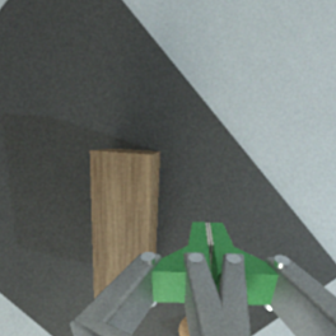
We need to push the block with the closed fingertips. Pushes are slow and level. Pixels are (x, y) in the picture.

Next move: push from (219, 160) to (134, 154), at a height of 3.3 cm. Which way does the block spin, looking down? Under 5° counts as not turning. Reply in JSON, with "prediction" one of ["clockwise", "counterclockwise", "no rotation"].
{"prediction": "counterclockwise"}
